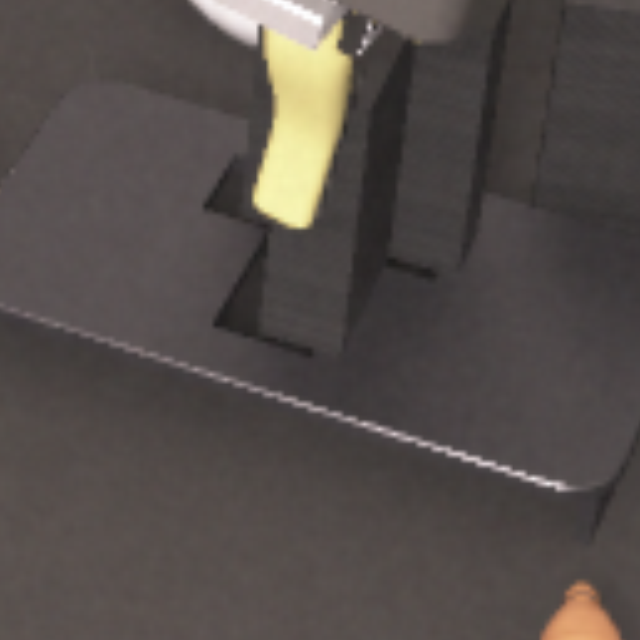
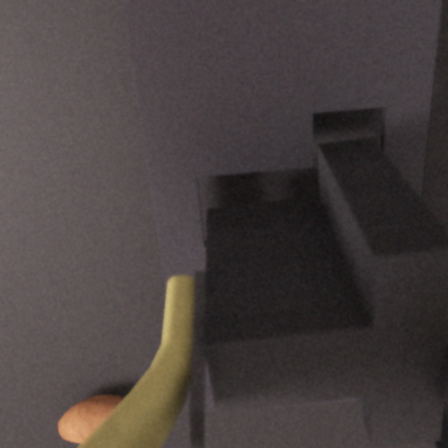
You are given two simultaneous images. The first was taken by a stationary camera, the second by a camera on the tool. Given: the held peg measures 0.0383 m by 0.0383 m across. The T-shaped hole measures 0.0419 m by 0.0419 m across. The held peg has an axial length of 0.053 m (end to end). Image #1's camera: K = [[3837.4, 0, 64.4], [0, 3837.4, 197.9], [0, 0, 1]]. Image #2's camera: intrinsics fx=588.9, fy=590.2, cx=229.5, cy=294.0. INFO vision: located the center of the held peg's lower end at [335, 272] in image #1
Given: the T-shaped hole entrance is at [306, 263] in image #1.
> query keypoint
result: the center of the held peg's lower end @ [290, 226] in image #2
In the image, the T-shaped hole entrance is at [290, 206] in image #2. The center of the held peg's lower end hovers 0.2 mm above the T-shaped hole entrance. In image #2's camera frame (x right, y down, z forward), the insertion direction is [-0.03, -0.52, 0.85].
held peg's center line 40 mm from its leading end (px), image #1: [357, 87]
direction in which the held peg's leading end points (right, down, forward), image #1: [-0.04, 0.75, 0.66]
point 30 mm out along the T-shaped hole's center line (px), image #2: [308, 269]
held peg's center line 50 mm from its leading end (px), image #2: [325, 356]
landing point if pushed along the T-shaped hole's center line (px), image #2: [290, 226]
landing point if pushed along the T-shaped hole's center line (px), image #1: [335, 272]

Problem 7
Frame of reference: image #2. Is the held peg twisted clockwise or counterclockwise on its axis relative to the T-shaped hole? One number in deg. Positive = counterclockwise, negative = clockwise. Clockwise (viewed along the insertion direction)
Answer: 2

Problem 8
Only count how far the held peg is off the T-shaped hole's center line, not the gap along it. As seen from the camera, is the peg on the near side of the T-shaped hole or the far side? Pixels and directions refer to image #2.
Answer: far

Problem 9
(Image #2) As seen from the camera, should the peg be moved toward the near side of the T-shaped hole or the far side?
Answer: near
